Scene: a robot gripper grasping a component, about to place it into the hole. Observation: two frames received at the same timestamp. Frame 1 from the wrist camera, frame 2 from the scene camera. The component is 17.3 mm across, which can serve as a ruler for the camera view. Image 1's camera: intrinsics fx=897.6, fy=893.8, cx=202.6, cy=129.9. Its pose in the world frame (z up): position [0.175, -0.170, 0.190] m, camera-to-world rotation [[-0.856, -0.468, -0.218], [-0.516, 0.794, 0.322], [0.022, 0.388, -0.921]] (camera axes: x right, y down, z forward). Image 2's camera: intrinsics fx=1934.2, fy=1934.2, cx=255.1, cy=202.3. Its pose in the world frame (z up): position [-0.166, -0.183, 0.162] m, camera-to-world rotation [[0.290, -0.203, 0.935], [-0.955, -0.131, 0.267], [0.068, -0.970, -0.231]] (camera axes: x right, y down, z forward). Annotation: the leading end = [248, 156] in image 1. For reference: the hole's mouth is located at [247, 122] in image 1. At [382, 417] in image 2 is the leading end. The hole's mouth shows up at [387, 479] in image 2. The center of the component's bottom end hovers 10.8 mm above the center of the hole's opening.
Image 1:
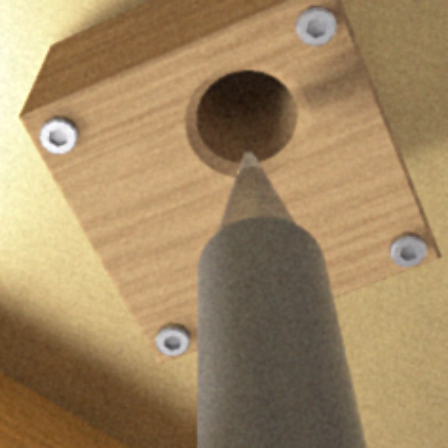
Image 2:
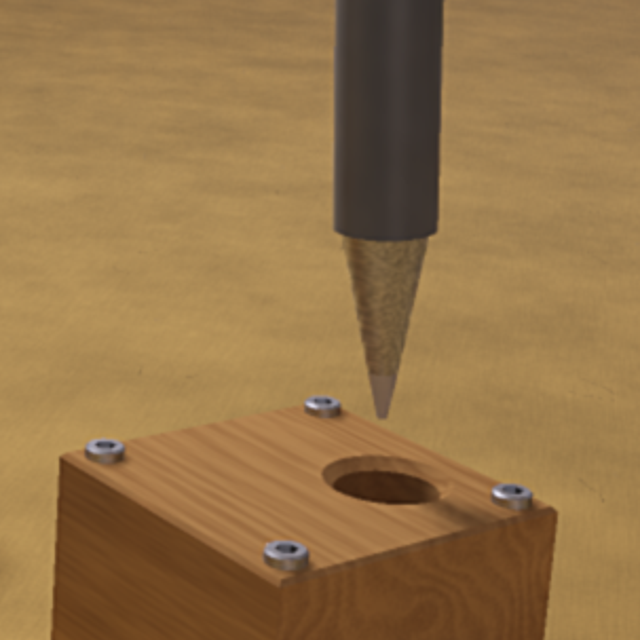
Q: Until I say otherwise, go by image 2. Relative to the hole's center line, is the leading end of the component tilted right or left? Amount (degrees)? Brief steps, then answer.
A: Leading end at [382, 417]
50 mm back along its center line: [387, 122]
If it were straight, that would be at [408, 123]
The difference has a component of 20.8 px left
At about 6.25 px/mm, that's 20.8 / 6.25 = 3.3 mm
Its back end leans asin(3.3 / 50) = 4° that way, so its leading end points right
Answer: right, 4°
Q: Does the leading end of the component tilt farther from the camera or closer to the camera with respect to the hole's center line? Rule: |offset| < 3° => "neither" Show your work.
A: If it were straight, the component would be seen about 71° from end-on
It's seen about 70° from end-on
Its back end leans 71 - 70 = 1° closer to the camera, so its leading end points farther from the camera
Answer: neither
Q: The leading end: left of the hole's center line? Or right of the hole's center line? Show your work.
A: Leading end at [382, 417], hole at [387, 479]
Gap along the axis ≈ 10.8 mm
Pushed straight in, it lands at [376, 478]
Its miss has a component of 10.9 px left
Scale that way ≈ 5.98 px/mm
Offset = 10.9 / 5.98 = 1.8 mm
Answer: left
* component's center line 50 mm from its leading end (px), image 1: [271, 359]
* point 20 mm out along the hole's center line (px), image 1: [256, 170]
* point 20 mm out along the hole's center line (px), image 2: [397, 366]
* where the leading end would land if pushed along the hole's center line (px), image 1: [244, 131]
